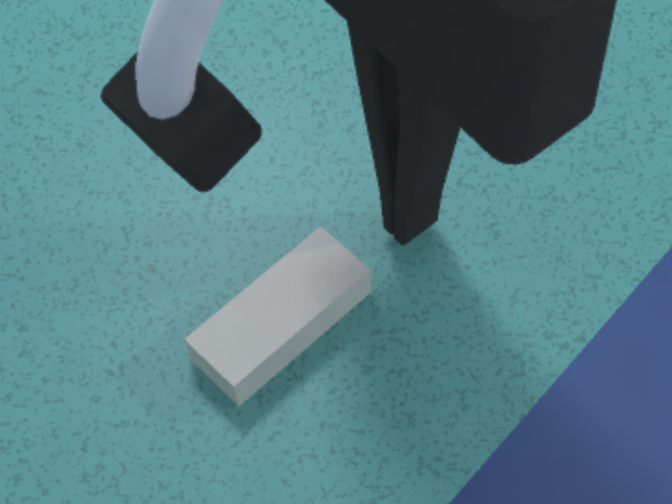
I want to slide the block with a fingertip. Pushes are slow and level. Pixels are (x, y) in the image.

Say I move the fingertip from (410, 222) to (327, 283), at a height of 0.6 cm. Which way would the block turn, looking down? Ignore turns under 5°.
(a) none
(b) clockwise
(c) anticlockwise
a
